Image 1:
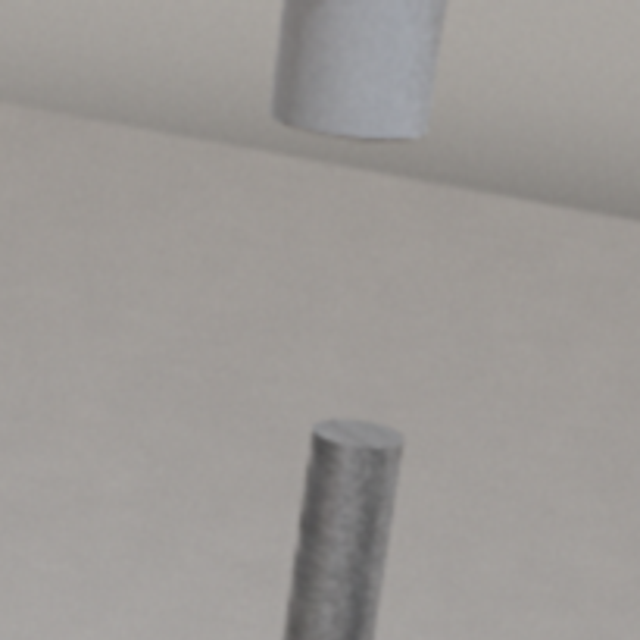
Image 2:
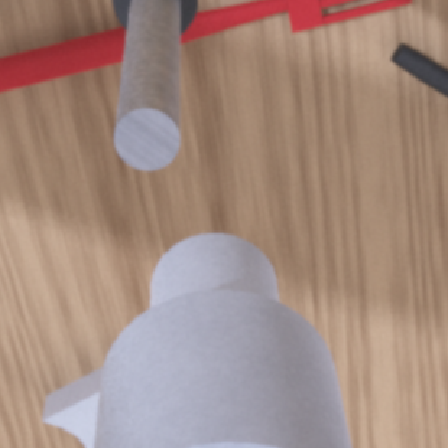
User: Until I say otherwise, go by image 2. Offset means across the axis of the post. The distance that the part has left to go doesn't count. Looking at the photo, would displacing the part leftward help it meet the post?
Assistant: Yes
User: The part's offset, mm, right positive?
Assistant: 7.6 mm
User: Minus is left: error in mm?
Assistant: 7.6 mm
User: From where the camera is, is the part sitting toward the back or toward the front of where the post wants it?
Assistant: back
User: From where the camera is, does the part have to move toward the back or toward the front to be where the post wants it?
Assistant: front
